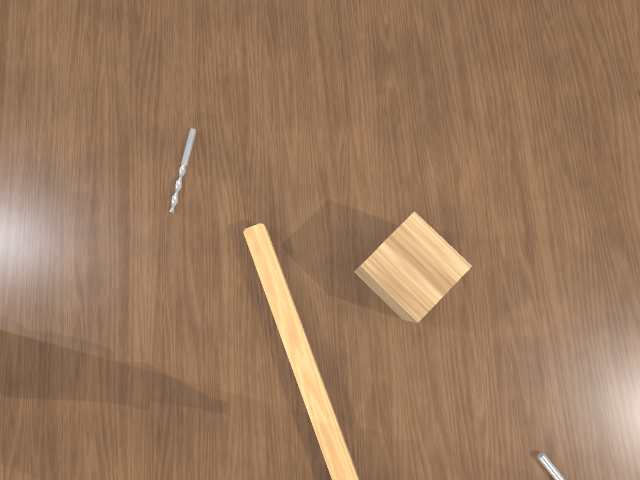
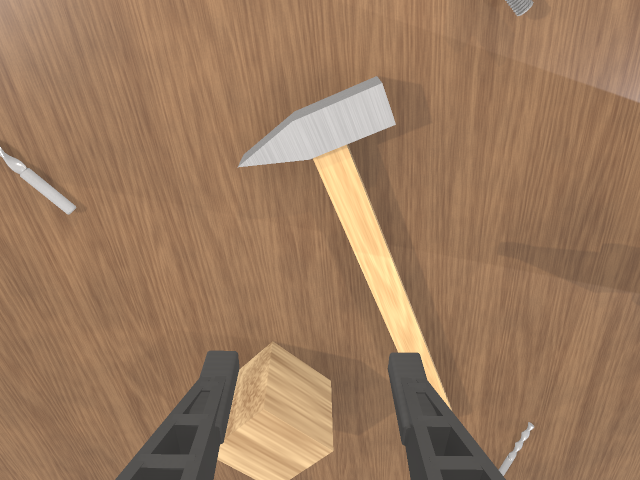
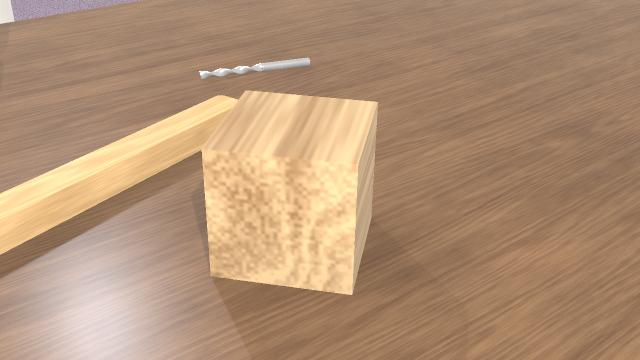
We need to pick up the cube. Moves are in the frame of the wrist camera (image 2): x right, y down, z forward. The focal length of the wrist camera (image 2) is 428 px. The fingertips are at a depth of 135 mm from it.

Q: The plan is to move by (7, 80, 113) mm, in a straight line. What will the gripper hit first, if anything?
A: Nothing

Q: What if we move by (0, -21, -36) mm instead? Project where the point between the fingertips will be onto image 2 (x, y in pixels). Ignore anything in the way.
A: (311, 314)

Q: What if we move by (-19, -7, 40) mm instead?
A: (269, 316)
